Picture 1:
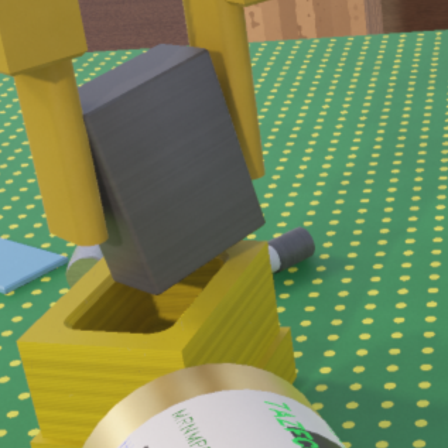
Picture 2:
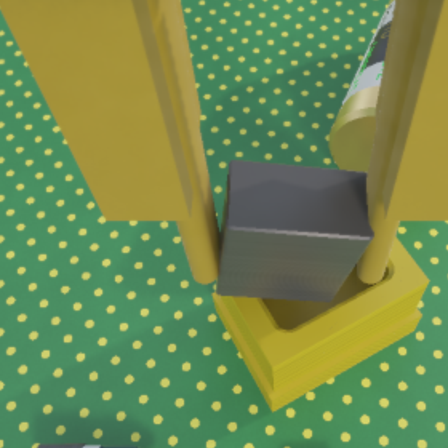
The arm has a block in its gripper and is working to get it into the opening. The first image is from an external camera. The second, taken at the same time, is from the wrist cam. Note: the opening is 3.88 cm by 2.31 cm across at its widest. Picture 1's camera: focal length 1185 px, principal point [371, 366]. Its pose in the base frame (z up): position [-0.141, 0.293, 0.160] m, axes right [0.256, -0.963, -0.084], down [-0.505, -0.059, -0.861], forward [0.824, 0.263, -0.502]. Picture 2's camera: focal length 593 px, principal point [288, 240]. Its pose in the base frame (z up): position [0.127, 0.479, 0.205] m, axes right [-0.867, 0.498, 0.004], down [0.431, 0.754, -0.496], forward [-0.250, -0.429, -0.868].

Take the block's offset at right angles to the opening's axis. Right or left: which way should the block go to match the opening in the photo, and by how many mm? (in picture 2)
Right, 13.4 mm

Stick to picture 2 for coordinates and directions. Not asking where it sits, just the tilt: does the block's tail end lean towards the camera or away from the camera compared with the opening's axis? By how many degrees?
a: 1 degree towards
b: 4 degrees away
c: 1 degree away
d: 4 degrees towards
d

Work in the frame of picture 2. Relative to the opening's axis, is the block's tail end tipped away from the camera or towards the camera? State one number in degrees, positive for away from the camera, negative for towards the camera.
-4

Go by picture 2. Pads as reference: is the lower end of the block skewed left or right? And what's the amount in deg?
9 degrees left

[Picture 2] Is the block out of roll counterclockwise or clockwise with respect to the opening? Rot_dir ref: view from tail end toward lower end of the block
clockwise

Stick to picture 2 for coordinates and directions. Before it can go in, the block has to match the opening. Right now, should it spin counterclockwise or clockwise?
counterclockwise

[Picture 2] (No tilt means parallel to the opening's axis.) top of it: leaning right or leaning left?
right

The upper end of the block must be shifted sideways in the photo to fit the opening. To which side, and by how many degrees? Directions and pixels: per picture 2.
Left, 9°

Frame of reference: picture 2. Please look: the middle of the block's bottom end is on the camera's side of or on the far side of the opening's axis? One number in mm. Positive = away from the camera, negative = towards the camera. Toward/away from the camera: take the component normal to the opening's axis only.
-1.9

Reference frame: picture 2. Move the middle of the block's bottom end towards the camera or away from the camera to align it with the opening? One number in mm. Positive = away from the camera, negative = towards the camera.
1.9
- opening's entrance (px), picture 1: [150, 287]
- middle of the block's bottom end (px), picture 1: [190, 252]
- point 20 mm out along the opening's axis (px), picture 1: [133, 206]
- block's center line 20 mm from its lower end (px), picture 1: [161, 175]
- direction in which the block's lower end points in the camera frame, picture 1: [0.24, 0.81, 0.54]
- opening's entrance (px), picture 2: [319, 271]
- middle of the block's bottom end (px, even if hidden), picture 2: [275, 270]
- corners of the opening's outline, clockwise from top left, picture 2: [245, 270], [352, 216], [394, 272], [282, 332]
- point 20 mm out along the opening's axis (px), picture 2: [323, 238]
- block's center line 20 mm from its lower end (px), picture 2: [285, 241]
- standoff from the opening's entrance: 3.3 mm
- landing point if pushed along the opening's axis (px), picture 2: [275, 275]
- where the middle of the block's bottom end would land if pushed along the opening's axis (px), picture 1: [193, 265]

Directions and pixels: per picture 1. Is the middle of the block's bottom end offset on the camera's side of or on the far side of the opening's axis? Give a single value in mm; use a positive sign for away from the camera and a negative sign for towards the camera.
8.3

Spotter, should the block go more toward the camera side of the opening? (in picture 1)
Yes
